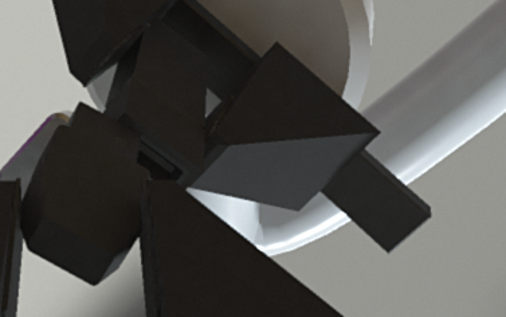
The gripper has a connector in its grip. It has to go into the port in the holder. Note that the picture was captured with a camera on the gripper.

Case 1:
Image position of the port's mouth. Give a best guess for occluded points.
(147, 160)

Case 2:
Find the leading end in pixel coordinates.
(105, 126)

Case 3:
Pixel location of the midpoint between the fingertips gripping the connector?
(81, 209)

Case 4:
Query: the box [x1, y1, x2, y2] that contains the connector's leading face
[68, 99, 142, 153]

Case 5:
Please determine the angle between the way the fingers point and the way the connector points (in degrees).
13 deg

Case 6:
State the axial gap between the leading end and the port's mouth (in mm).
0 mm

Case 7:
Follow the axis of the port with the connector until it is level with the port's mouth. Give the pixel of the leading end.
(105, 126)

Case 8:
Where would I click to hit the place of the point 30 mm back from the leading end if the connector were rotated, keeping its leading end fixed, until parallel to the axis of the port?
(72, 244)

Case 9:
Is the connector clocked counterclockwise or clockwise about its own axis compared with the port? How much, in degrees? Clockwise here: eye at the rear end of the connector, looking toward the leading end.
counterclockwise, 9 deg

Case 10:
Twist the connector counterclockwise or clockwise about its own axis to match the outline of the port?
clockwise

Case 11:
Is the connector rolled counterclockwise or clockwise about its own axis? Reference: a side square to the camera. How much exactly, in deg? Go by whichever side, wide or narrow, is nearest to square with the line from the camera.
clockwise, 13 deg

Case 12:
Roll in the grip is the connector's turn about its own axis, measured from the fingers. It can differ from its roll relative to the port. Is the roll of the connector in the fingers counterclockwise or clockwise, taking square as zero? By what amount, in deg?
clockwise, 26 deg

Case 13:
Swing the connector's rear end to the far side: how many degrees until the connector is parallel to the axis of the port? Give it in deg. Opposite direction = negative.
0

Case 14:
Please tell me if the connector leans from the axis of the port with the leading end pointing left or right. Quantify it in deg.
0 deg

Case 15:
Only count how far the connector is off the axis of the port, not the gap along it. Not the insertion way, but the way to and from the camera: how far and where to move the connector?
4 mm farther from the camera

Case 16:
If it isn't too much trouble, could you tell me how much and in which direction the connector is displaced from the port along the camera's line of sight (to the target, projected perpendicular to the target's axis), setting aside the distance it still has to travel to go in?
4 mm toward the camera
